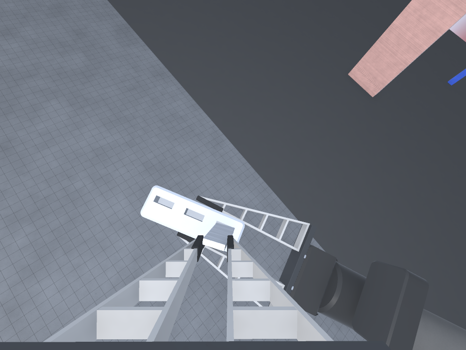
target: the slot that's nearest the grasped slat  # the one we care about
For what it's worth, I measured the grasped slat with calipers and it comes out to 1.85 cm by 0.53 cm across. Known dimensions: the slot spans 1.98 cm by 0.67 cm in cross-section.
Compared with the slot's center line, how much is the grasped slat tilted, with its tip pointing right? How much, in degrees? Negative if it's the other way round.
14.8

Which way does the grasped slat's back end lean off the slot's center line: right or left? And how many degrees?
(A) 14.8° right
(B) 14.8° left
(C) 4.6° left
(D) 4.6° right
B

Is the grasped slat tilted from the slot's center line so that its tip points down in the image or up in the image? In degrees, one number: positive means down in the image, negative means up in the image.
-14.2

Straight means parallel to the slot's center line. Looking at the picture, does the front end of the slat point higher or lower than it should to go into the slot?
higher

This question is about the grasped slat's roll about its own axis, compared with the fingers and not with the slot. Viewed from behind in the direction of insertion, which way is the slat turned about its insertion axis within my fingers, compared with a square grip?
Clockwise

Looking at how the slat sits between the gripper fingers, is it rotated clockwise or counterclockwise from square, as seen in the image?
Clockwise
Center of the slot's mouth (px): [224, 227]
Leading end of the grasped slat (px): [225, 227]
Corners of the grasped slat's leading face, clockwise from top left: [216, 222], [234, 227], [233, 232], [215, 227]
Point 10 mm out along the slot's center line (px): [225, 228]
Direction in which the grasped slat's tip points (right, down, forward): [0.17, -0.07, 0.98]
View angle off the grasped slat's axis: 21.0°
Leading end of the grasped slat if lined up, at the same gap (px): [224, 227]
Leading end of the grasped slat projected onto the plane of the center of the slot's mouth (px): [224, 227]
